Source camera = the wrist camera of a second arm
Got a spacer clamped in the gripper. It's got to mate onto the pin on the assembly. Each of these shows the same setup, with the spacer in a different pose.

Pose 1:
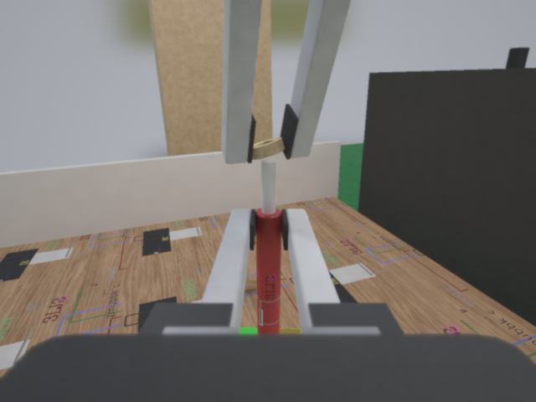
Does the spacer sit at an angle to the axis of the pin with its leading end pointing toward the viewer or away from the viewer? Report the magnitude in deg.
Toward, 3 degrees
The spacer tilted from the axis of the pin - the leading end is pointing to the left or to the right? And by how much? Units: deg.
Right, 17 degrees
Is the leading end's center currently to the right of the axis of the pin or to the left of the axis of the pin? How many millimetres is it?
Left, 0.4 mm
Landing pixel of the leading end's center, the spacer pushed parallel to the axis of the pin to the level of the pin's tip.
(267, 160)

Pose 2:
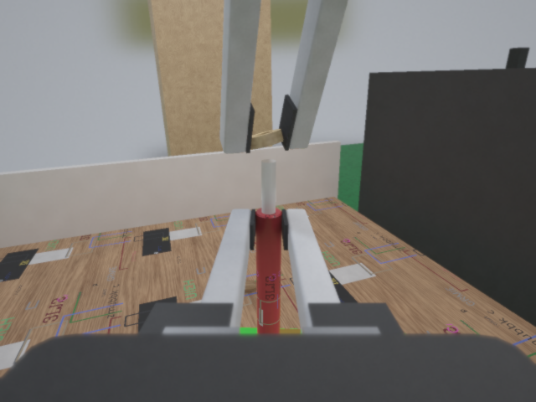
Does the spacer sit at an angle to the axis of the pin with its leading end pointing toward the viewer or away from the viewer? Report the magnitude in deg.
Toward, 5 degrees
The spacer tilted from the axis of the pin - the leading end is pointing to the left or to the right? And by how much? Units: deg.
Right, 15 degrees
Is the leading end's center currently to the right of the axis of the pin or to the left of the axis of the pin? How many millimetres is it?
Left, 1.2 mm
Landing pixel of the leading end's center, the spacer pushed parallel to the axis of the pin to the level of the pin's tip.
(266, 159)

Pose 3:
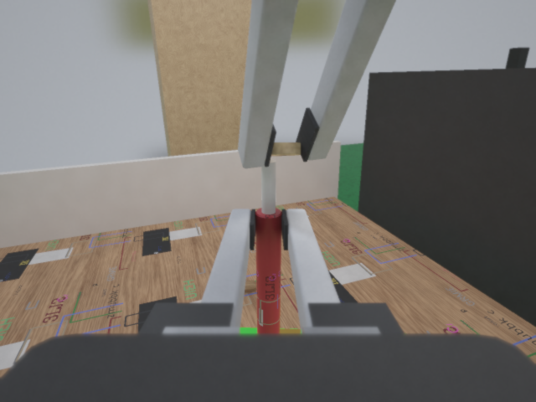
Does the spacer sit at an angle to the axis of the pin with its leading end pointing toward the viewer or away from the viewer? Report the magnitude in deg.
Toward, 16 degrees
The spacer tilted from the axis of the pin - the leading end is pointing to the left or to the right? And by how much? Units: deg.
Right, 1 degree
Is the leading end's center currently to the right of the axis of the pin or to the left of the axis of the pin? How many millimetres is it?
Right, 6.5 mm
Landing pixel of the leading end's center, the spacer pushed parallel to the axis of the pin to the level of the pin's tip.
(282, 160)

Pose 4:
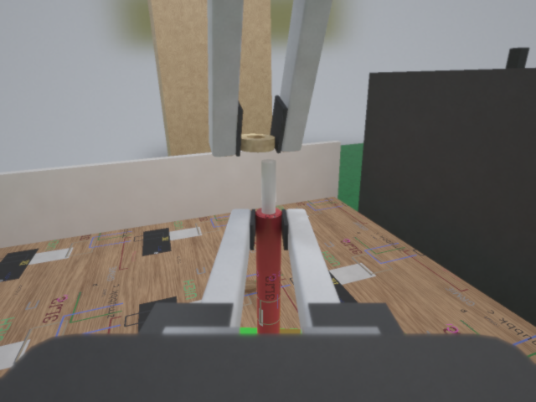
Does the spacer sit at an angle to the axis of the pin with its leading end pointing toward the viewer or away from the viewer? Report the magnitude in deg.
0 degrees
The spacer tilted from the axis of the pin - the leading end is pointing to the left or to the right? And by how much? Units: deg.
Left, 2 degrees
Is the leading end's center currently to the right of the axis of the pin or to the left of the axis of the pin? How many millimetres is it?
Left, 6.0 mm
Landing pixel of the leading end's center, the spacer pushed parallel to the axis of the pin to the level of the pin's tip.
(255, 162)

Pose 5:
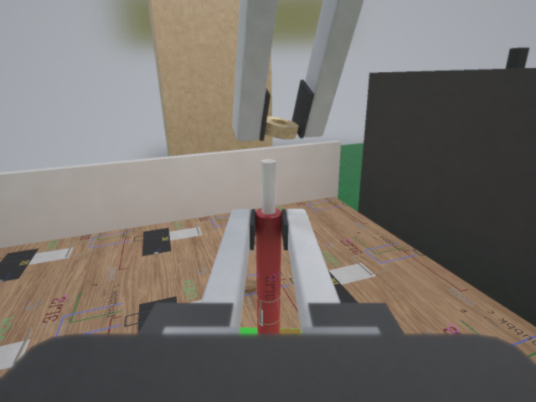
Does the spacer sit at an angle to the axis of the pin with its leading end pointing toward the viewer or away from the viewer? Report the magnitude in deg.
Away, 6 degrees
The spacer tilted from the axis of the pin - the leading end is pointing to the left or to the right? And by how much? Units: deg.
Left, 11 degrees
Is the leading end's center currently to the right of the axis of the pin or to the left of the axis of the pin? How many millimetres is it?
Right, 4.2 mm
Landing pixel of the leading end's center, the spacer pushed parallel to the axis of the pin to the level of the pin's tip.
(277, 161)
